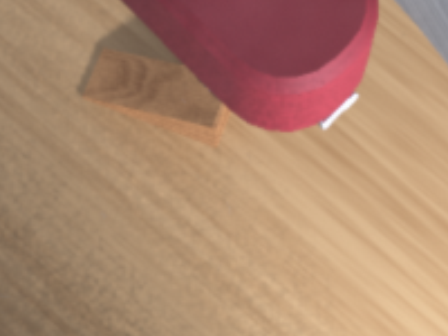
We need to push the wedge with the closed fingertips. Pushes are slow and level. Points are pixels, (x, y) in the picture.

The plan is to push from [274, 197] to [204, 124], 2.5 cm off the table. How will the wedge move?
It slides along with almost no turn.
